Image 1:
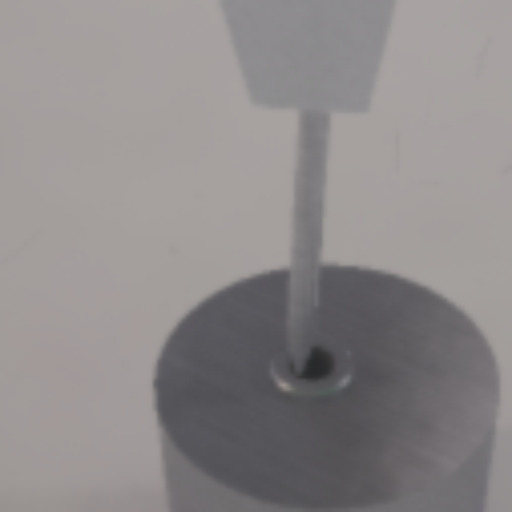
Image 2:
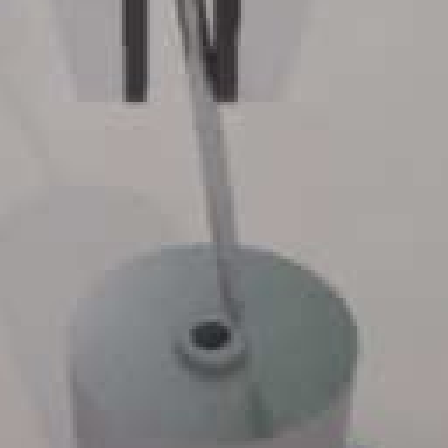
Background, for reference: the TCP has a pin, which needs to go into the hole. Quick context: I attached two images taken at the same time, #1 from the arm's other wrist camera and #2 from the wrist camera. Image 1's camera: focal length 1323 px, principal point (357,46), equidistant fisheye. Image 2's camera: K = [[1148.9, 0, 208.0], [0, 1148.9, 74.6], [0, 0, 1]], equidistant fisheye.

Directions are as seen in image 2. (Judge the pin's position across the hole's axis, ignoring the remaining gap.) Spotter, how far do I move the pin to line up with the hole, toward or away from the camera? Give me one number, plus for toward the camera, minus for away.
-0.8 mm

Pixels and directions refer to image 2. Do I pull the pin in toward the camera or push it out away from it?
Push it out away from the camera, 0.8 mm.

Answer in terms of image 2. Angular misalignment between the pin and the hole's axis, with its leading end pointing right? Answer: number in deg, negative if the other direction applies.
8

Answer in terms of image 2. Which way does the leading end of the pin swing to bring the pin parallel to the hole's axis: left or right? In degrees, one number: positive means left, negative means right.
8

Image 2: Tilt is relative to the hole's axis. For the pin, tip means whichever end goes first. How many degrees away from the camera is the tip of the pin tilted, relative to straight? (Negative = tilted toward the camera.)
-2°

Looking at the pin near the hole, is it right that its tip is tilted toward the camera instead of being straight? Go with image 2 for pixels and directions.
Yes
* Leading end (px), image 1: (298,373)
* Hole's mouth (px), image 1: (311,363)
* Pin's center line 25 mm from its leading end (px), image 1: (310,173)
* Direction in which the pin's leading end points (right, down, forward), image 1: [-0.07, 0.91, 0.40]
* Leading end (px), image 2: (238,331)
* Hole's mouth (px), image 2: (211,335)
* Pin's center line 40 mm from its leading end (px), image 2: (198,56)
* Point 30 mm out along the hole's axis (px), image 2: (215,144)
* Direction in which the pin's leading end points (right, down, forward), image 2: [0.12, 0.87, 0.48]
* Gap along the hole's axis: 1.7 mm
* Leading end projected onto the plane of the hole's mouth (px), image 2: (238,340)
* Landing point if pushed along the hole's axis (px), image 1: (298,384)
